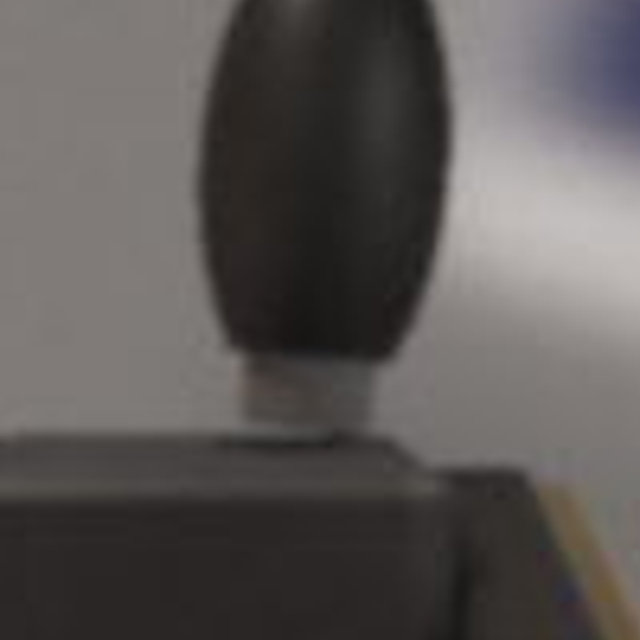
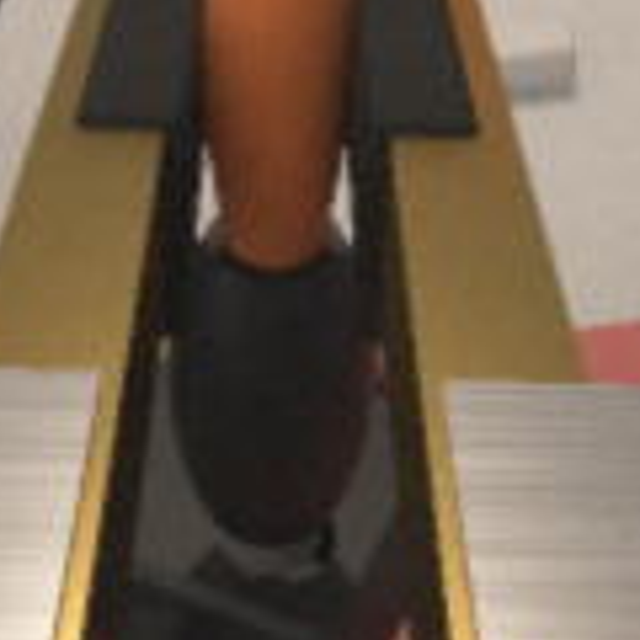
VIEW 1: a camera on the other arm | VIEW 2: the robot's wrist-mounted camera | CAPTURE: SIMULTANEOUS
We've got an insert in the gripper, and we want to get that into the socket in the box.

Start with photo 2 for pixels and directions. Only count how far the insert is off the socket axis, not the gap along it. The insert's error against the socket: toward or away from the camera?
Toward

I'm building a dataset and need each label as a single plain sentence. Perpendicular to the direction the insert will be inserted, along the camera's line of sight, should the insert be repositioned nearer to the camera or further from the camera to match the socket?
It should be repositioned further from the camera.

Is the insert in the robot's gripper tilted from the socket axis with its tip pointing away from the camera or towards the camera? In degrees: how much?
away, 4.9°

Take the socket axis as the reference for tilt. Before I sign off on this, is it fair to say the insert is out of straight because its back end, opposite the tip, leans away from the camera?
No
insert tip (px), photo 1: [305, 426]
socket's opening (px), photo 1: [284, 443]
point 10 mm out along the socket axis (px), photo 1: [284, 317]
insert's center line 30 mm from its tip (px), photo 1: [332, 52]
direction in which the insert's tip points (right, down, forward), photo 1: [-0.08, 0.99, -0.08]
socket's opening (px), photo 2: [279, 535]
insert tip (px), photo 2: [268, 533]
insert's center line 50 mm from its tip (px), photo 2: [276, 121]
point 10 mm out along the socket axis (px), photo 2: [281, 455]
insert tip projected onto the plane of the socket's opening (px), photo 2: [268, 544]
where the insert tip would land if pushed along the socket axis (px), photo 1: [305, 444]
